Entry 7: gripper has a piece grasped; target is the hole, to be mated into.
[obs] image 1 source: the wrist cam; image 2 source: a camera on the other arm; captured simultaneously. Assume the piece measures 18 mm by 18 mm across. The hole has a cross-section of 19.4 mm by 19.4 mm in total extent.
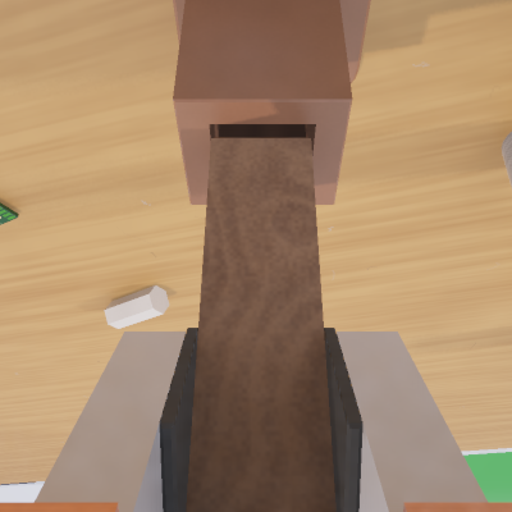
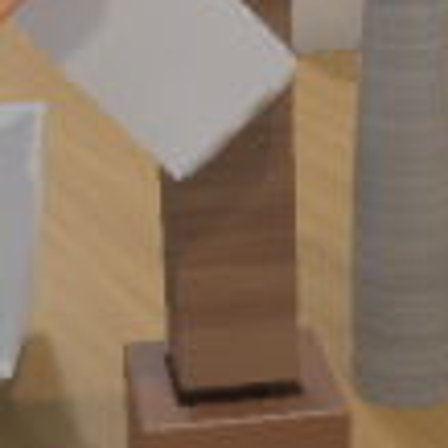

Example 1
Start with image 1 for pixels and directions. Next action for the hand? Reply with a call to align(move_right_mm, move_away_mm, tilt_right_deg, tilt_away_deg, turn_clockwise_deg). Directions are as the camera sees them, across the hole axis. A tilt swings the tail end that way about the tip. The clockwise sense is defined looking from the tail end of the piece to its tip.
align(0.3, 0.0, 0, 0, 0)
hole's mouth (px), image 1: (262, 158)
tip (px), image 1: (261, 165)
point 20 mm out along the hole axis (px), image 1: (262, 246)
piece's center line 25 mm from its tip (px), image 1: (261, 280)
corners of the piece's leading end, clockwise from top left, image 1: (217, 137), (304, 137), (300, 190), (222, 190)
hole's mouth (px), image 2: (232, 374)
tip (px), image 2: (231, 365)
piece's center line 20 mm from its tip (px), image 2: (227, 245)
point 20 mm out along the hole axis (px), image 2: (228, 255)
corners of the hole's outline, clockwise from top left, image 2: (162, 354), (282, 343), (305, 395), (177, 407)
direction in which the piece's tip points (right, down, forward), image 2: [0.04, 0.92, 0.39]
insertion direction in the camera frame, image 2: [0.04, 0.92, 0.39]
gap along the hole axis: 1.7 mm
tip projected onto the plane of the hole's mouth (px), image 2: (232, 375)
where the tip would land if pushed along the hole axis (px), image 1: (261, 158)
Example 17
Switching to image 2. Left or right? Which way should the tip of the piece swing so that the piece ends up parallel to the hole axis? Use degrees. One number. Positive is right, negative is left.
-0.1
